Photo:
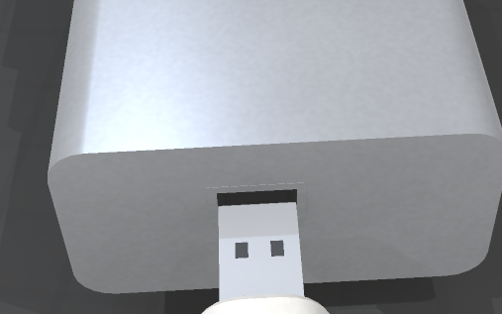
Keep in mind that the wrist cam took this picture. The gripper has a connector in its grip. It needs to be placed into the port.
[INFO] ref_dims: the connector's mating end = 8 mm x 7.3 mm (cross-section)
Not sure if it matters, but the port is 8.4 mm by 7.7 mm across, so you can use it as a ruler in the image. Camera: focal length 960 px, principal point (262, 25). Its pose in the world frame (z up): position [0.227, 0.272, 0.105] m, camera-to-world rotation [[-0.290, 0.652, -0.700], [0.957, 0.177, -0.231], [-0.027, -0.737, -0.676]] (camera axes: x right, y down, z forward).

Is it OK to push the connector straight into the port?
Yes. It's lined up and straight, so push it straight in.
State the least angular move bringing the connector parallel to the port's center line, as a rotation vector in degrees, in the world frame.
[0, 0, 0]
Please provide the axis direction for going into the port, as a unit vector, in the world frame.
[-0.94, -0.33, 0.00]
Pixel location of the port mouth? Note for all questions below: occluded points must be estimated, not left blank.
(257, 213)
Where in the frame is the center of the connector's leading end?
(258, 223)
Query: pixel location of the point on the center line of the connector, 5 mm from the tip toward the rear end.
(260, 264)
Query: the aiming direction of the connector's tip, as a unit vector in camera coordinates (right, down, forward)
[-0.04, -0.67, 0.74]
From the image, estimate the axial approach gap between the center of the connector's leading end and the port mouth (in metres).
0.001
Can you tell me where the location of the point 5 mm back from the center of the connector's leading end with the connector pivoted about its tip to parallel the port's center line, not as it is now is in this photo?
(260, 264)
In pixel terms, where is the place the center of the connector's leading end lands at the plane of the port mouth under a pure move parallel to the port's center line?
(257, 212)
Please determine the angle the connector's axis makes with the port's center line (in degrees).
0
